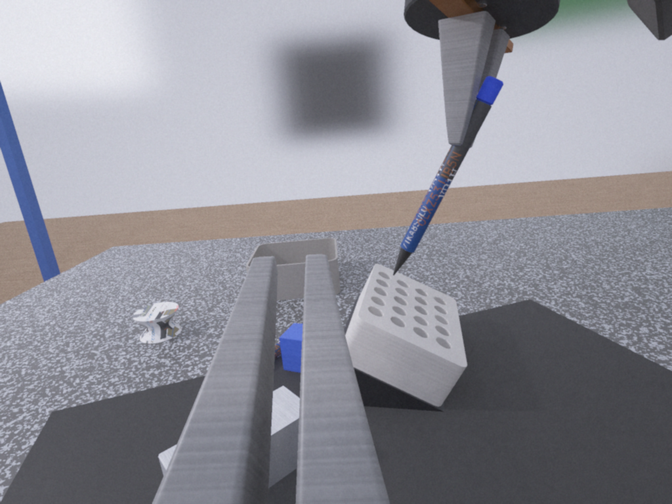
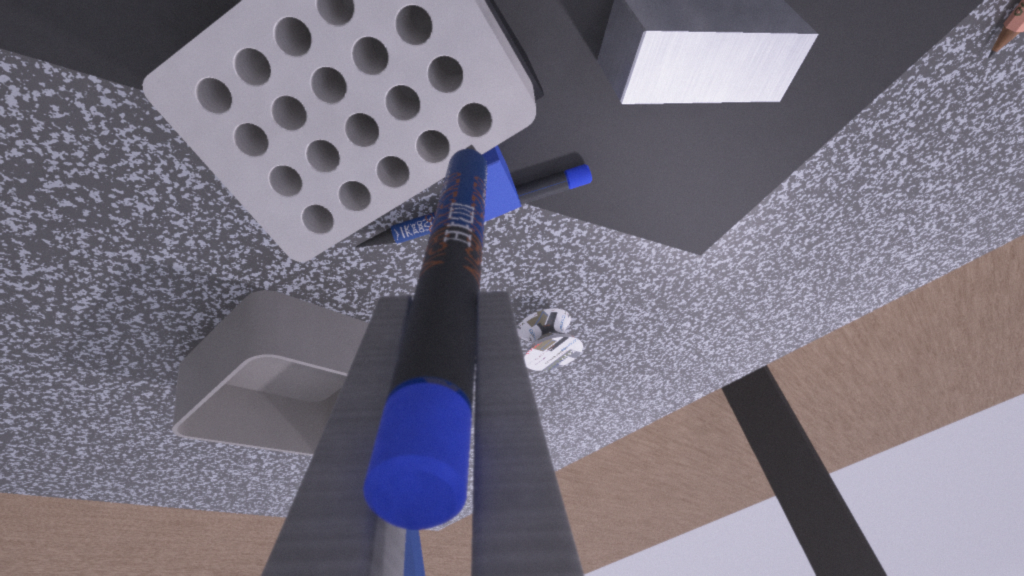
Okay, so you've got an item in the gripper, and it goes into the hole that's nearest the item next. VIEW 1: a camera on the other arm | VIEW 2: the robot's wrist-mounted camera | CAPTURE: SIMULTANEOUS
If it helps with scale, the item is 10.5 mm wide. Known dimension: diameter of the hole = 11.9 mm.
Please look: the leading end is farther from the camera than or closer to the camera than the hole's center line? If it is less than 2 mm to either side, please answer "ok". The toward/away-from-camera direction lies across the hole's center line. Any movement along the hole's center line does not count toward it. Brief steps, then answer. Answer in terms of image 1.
Image 1: leading end at (393, 275), hole at (375, 311)
Image 2: leading end at (471, 146), hole at (474, 120)
Let g be the gap along the axis, d the offset away from image 1's camera, and s the offset to the right in image 1
s ≈ -0.3 mm
In image 1 it looks 27.7 mm out along the axis: 0.89 g + 0.45 d = 27.7
In image 2 it looks 0.8 mm across the axis (right is positive): -0.77 d - 0.64 s = 0.8
Solving: g = 31.5 mm, d = -0.8 mm
=> ok
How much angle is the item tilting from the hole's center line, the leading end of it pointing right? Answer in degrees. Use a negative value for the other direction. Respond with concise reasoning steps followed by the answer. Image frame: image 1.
Leading end at (393, 275)
50 mm back along its center line: (426, 211)
If it were straight, that would be at (426, 210)
The difference has a component of 1.0 px right
At about 1.57 px/mm, that's 1.0 / 1.57 = 0.6 mm
Its tail end leans asin(0.6 / 50) = 1° that way, so its leading end points left
=> -1
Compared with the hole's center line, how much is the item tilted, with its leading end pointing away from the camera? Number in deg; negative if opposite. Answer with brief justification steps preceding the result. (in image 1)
If it were straight, the item would be seen about 69° from end-on
It's seen about 67° from end-on
Its tail end leans 69 - 67 = 2° closer to the camera, so its leading end points farther from the camera
=> 2
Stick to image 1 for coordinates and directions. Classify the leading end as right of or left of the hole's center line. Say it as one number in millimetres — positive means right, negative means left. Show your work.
Leading end at (393, 275), hole at (375, 311)
Gap along the axis ≈ 31.4 mm
Pushed straight in, it lands at (375, 311)
Its miss has a component of 0.4 px left
Scale that way ≈ 1.4 px/mm
Offset = 0.4 / 1.4 = 0.3 mm
=> -0.3
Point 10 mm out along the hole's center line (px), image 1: (381, 299)
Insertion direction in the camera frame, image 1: [-0.37, 0.85, 0.37]
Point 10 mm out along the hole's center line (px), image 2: (472, 128)
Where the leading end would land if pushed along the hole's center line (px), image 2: (476, 120)
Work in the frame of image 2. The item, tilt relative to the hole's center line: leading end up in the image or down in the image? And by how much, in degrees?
1 deg down
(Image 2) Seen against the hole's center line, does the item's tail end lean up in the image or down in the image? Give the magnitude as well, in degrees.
1 deg up
